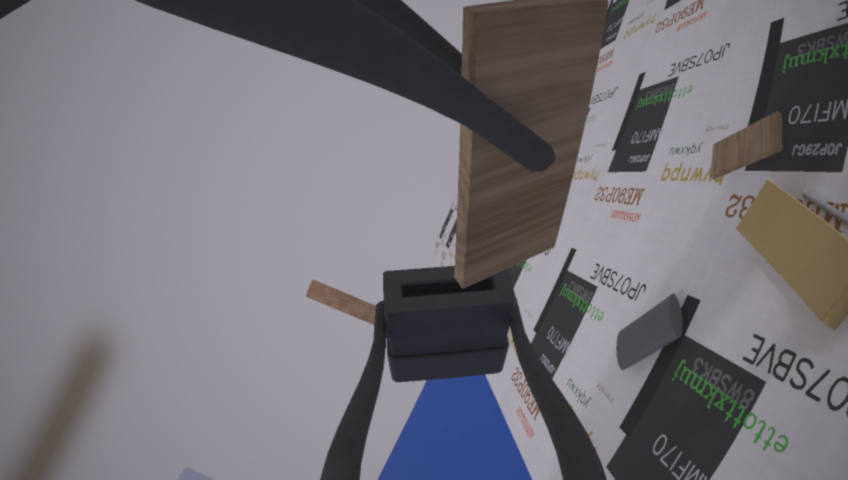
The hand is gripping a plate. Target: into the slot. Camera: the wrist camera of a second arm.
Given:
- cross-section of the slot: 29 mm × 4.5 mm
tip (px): (506, 261)
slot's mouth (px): (448, 286)
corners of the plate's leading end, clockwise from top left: (454, 277), (545, 237), (554, 247), (462, 289)
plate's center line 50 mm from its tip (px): (533, 84)
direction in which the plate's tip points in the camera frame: [0.02, 0.68, 0.73]
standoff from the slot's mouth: 0.0258 m
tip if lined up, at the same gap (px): (449, 228)
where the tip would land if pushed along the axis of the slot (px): (496, 317)
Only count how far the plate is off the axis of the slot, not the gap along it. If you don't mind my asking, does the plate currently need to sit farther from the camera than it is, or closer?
farther
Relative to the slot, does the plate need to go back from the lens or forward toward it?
Back from the lens, 9.8 mm.
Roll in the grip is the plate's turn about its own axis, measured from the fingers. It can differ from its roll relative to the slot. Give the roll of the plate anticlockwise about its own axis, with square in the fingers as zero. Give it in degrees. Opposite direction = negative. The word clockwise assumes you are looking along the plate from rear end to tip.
22.6
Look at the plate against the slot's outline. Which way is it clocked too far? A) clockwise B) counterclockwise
B
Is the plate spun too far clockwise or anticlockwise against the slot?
anticlockwise
